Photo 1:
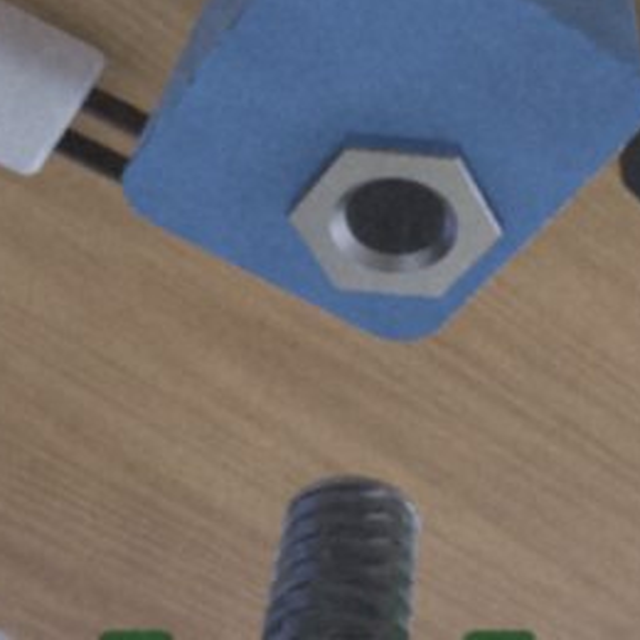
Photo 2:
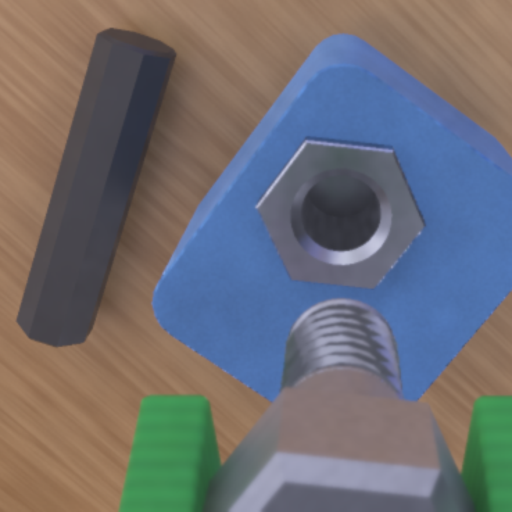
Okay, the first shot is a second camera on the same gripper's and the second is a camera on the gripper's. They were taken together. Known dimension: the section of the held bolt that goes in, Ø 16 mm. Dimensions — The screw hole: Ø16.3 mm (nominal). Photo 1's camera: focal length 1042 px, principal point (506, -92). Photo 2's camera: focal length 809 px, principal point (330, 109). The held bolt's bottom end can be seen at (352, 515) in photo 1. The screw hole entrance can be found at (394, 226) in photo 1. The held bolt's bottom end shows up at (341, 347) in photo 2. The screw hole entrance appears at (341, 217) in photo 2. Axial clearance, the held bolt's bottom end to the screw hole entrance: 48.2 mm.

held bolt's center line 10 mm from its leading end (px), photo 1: (340, 605)
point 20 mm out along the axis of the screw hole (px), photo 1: (380, 329)
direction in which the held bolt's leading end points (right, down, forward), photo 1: [0.00, -0.45, 0.89]
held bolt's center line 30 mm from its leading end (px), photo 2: (342, 488)
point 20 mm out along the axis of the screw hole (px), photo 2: (341, 256)
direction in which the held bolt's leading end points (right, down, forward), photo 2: [0.01, -0.21, 0.98]
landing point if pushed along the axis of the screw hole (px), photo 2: (341, 226)
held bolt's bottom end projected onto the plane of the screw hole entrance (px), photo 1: (393, 216)
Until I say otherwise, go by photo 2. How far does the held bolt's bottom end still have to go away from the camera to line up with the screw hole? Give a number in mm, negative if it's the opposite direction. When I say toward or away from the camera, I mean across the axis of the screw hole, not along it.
-2
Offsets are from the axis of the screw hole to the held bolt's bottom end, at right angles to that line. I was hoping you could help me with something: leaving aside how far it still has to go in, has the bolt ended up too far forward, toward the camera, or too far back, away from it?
back
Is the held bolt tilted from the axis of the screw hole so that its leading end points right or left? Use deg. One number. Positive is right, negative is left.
0
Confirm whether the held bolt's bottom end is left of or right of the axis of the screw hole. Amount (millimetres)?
0 mm
